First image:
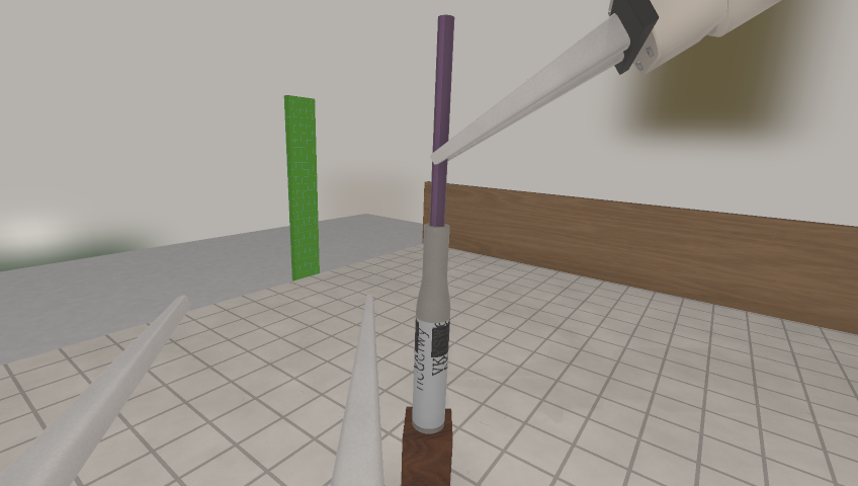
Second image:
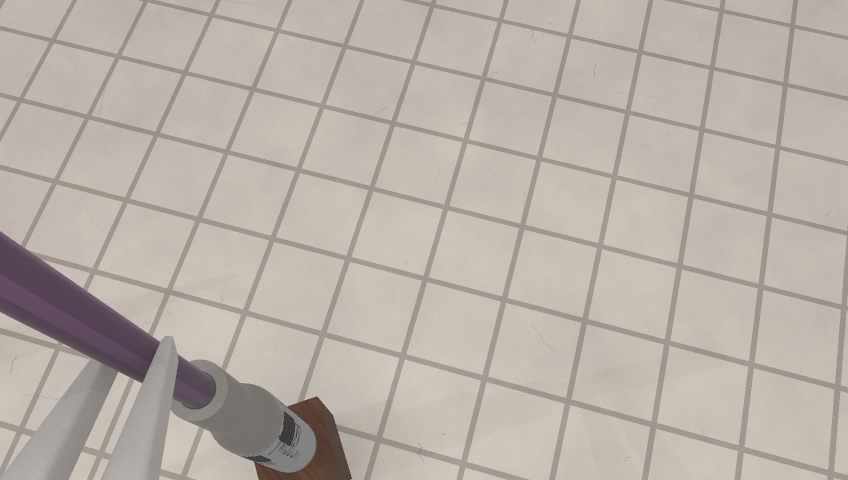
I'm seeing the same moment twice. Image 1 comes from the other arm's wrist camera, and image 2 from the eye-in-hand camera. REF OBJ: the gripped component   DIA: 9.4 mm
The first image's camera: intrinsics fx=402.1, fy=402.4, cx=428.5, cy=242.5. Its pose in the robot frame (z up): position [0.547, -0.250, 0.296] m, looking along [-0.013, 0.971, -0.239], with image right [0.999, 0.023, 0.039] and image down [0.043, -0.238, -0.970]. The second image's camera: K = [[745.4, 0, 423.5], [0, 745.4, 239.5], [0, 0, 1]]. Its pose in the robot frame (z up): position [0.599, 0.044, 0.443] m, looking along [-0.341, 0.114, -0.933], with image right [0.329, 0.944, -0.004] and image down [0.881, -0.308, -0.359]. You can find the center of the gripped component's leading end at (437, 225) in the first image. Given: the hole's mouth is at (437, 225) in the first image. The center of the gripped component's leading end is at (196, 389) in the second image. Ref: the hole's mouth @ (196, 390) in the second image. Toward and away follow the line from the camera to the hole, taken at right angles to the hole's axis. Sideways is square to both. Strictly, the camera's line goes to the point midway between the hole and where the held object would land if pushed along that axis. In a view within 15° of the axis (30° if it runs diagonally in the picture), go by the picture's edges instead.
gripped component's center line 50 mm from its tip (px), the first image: (440, 142)
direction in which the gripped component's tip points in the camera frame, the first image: [-0.04, 0.97, 0.24]
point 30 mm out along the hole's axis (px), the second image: (158, 367)
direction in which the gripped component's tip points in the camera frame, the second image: [0.00, 0.36, 0.93]
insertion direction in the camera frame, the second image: [0.00, 0.36, 0.93]
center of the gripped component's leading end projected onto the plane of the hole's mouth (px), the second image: (196, 390)
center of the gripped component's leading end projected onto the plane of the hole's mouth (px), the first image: (437, 225)
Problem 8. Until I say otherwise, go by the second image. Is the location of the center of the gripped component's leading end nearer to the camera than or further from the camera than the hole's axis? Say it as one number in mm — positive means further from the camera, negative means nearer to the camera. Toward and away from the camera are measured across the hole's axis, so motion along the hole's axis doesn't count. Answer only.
0.0
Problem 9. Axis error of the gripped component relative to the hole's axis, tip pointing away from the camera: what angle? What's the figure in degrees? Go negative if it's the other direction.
0.0
